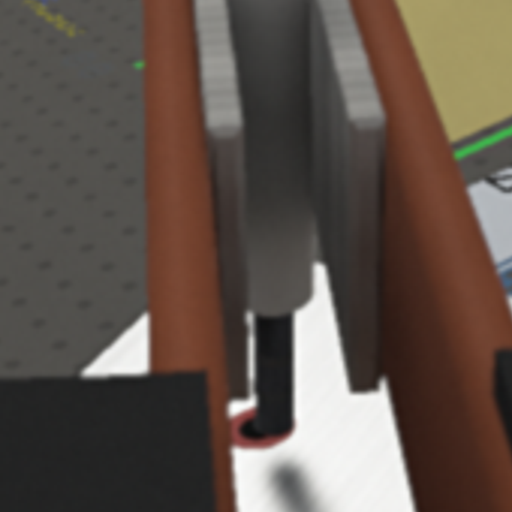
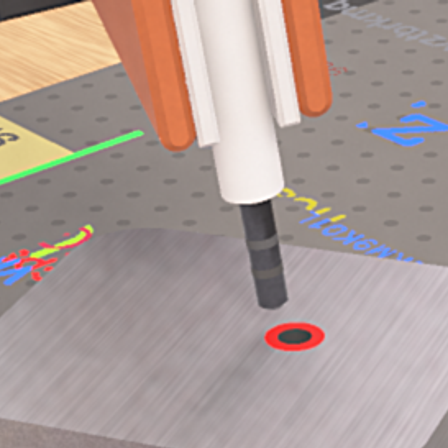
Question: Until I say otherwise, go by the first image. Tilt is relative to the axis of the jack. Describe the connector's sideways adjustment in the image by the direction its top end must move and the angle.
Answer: Left, 7°

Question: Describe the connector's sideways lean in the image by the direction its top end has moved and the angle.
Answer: Right, 7°

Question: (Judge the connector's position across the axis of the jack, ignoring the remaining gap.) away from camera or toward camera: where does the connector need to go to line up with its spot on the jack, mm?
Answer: away from camera, 3.7 mm

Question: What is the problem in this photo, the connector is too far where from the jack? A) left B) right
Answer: B

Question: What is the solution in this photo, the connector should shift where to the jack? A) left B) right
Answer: A

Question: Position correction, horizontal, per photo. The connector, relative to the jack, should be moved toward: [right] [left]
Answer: Left
